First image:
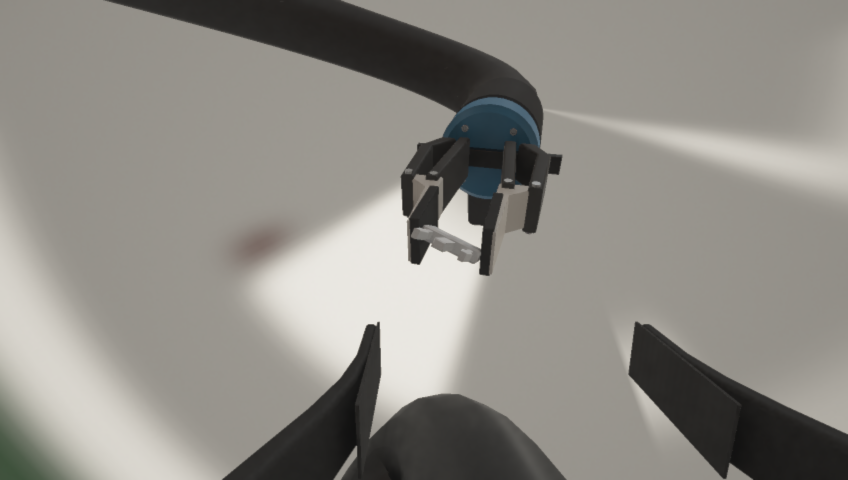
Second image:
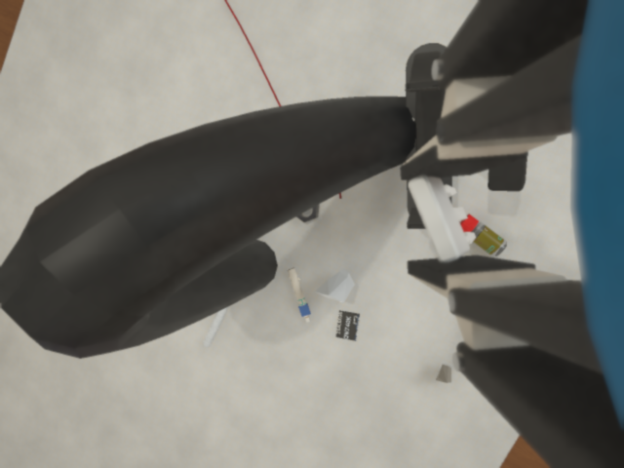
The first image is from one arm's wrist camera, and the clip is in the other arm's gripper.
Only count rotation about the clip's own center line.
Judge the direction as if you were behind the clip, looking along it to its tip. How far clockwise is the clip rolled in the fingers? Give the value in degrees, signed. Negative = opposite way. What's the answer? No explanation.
-18
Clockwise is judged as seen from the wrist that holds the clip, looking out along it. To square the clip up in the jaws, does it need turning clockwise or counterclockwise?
Clockwise
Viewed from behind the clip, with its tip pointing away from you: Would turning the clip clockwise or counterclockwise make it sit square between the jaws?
Clockwise
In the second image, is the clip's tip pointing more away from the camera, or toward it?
Away
